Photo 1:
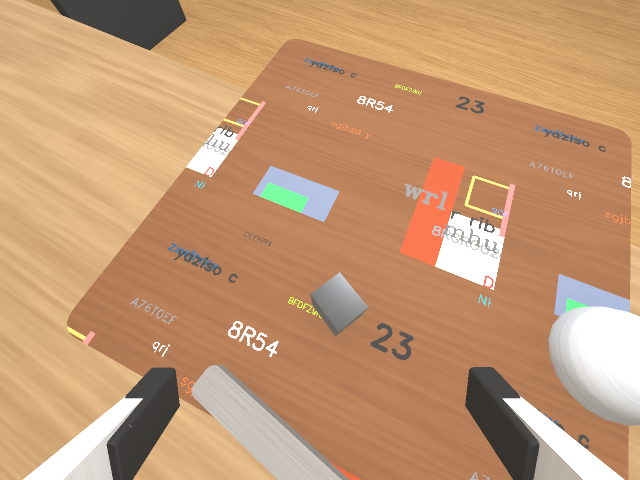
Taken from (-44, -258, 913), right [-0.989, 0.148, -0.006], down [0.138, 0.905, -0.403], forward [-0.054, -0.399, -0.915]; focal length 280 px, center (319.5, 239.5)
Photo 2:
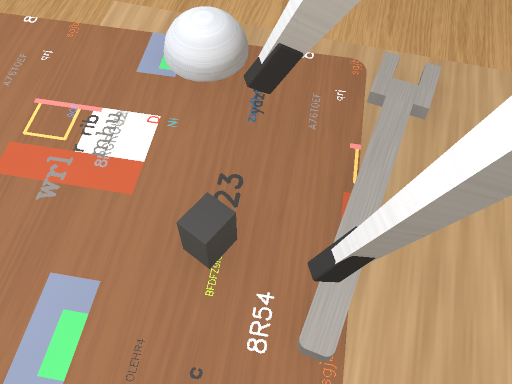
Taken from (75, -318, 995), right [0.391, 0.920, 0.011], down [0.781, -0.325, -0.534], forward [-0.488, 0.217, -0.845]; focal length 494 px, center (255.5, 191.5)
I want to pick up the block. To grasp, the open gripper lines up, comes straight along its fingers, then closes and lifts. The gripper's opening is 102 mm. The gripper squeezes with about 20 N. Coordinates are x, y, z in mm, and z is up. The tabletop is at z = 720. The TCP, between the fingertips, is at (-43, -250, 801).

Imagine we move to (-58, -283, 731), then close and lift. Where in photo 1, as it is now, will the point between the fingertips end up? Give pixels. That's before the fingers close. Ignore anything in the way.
(338, 317)

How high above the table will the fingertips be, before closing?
11 mm

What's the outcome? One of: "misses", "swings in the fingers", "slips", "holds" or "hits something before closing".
holds
